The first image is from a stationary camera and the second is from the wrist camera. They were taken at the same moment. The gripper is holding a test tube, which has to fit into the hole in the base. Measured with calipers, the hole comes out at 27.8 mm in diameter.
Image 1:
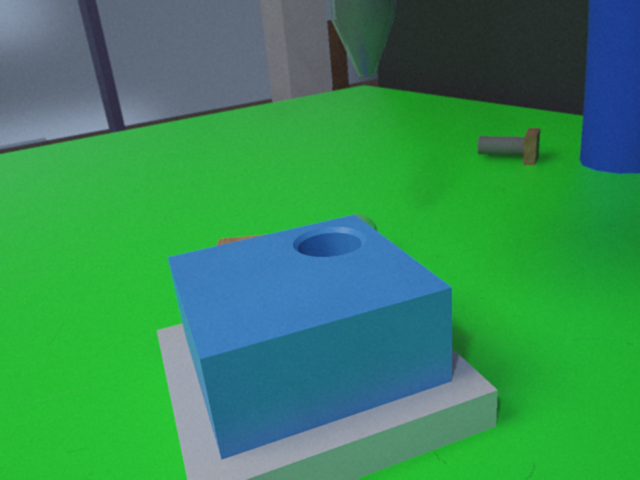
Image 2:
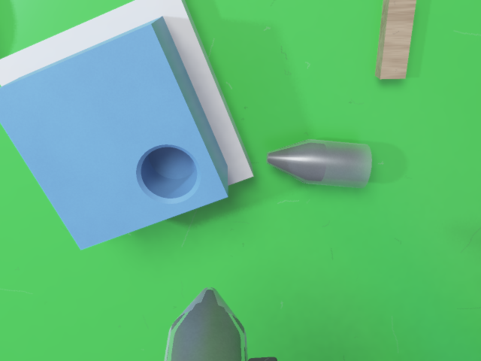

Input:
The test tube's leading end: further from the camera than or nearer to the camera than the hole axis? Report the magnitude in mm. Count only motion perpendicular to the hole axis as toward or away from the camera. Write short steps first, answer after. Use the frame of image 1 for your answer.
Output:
Image 1: tip at (366, 76), hole at (329, 241)
Image 2: tip at (209, 294), hole at (168, 175)
Let g be the gap along the axis, d the offset away from image 1's camera, and s the offset to the right in image 1
s ≈ 21.2 mm
In image 1 it looks 67.6 mm out along the axis: 0.92 g + 0.4 d - 0.02 s = 67.6
In image 2 it looks 27.1 mm across the axis (right is positive): 0.96 d + 0.29 s = 27.1
Solving: g = 64.4 mm, d = 21.8 mm
Answer: 21.8 mm further
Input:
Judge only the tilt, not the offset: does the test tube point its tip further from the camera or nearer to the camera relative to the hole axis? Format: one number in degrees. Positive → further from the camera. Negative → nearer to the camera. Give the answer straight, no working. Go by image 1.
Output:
0
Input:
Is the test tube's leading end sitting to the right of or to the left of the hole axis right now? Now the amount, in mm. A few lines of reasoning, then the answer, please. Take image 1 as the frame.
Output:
Tip at (366, 76), hole at (329, 241)
Gap along the axis ≈ 64.6 mm
Pushed straight in, it lands at (375, 218)
Its miss has a component of 47.3 px to the right
Scale that way ≈ 2.23 px/mm
Offset = 47.3 / 2.23 = 21.2 mm
Answer: 21.2 mm right
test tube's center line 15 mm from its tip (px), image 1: (364, 38)
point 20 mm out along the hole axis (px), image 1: (325, 197)
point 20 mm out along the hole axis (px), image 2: (163, 192)
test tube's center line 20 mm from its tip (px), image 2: (207, 331)
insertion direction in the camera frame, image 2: [-0.02, -0.42, 0.91]
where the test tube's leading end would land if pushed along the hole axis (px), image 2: (213, 213)
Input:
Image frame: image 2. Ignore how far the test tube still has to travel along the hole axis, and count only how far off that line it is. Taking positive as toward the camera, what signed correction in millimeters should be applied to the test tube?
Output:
+17.4 mm
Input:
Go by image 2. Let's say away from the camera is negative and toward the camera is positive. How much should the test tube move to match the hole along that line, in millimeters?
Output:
+17.4 mm
